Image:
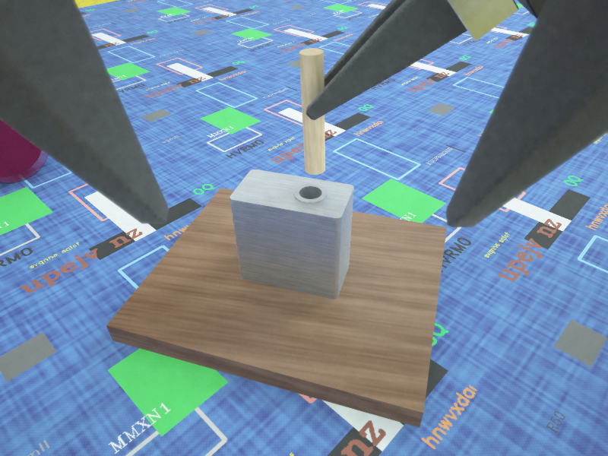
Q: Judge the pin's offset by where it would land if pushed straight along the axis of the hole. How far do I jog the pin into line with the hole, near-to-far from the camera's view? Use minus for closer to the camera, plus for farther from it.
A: -8.8 mm
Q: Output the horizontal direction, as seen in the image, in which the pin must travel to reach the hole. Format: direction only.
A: left
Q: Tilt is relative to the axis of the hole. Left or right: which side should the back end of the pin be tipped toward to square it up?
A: Right
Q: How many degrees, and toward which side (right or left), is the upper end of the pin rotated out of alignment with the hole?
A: 2° to the left
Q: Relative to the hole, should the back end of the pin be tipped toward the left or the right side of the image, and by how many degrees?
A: Toward the right side, 2 degrees
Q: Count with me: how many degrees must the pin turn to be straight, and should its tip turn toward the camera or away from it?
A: 2 degrees, away from the camera.
